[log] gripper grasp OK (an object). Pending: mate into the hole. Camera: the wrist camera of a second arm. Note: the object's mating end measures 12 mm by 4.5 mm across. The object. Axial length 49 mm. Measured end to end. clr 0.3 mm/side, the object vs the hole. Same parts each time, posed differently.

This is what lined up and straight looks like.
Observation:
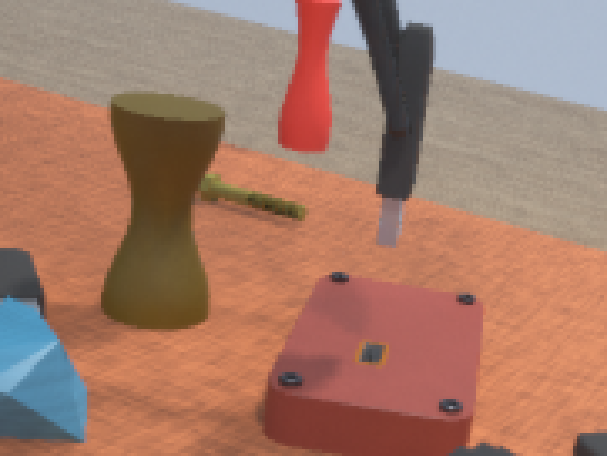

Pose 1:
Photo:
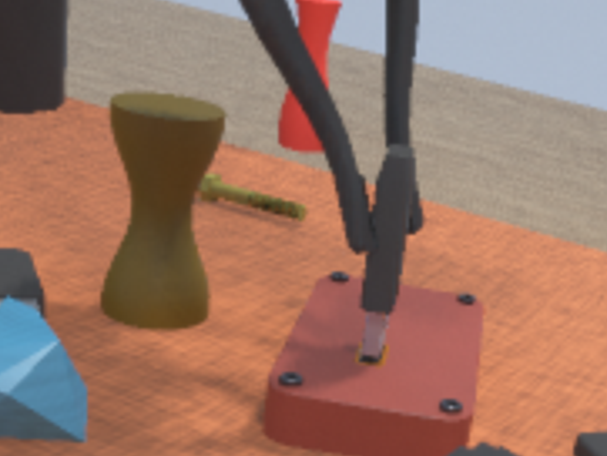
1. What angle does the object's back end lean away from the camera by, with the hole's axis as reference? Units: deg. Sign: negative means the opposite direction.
0.0
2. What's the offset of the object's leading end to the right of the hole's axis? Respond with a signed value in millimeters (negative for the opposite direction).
0.0
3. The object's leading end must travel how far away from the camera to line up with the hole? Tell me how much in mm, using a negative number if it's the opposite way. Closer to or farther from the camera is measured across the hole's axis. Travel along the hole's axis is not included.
0.2
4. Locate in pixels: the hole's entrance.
(372,353)
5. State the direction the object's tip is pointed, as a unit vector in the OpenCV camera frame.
[-0.17, 0.91, 0.38]

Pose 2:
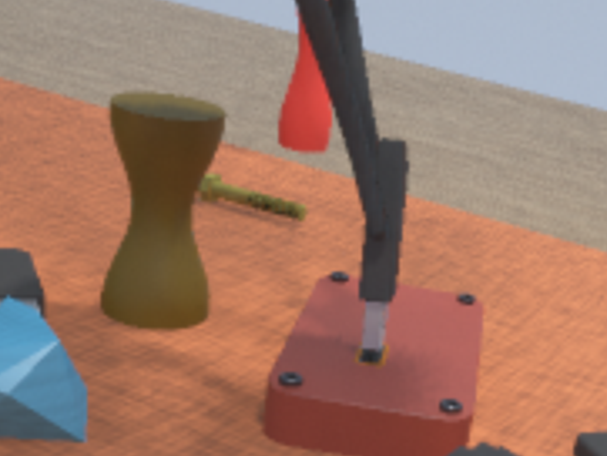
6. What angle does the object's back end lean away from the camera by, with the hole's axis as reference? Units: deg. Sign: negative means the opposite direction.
9.4
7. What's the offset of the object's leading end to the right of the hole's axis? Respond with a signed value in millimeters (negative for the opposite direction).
-0.1
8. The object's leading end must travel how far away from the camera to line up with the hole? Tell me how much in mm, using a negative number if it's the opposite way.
1.5
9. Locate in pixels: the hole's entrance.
(372,353)
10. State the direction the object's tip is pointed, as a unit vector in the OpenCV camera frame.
[-0.12, 0.97, 0.23]

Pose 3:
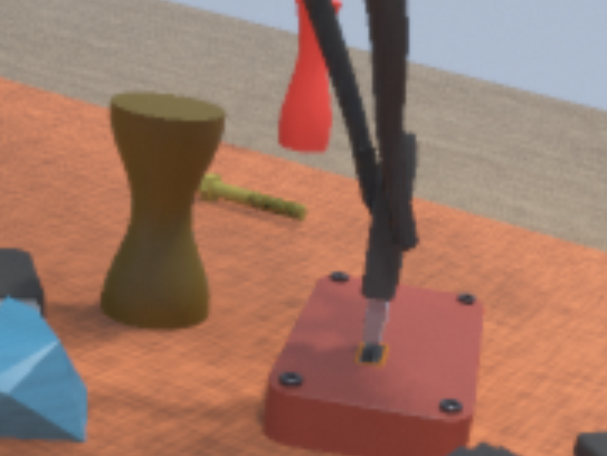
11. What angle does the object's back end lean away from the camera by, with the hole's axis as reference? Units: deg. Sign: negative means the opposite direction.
0.0
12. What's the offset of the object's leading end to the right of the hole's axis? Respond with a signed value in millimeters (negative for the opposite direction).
-0.3
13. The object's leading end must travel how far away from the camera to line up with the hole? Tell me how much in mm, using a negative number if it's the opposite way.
0.0
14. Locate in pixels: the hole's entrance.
(372,353)
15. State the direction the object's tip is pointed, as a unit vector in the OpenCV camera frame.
[-0.18, 0.91, 0.38]

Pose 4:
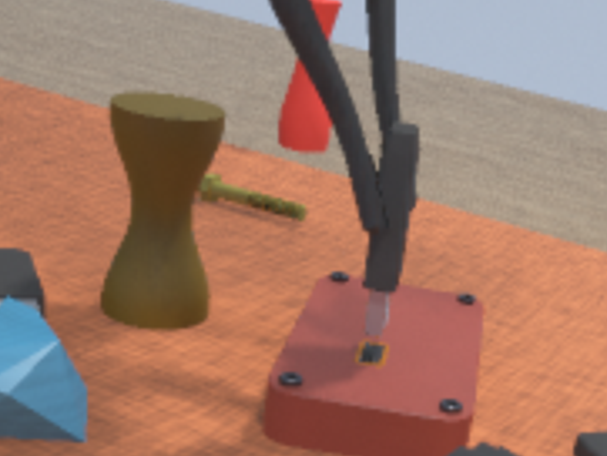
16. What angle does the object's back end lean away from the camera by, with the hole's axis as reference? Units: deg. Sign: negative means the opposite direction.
-0.2
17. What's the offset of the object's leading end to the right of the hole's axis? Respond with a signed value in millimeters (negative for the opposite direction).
0.0
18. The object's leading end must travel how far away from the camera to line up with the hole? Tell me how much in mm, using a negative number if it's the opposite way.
0.1
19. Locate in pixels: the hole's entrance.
(372,353)
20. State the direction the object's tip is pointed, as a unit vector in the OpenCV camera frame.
[-0.18, 0.91, 0.38]
